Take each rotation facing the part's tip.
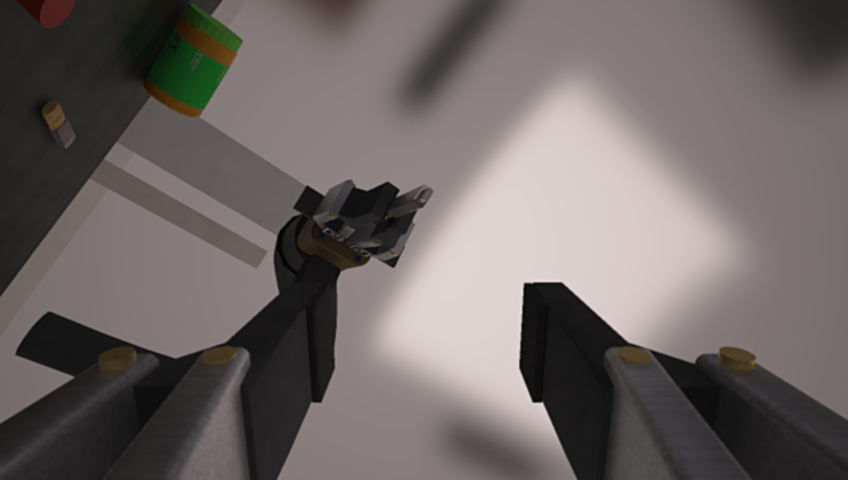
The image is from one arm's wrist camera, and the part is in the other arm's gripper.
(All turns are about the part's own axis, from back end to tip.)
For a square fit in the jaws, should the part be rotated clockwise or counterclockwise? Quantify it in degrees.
counterclockwise, 8 degrees
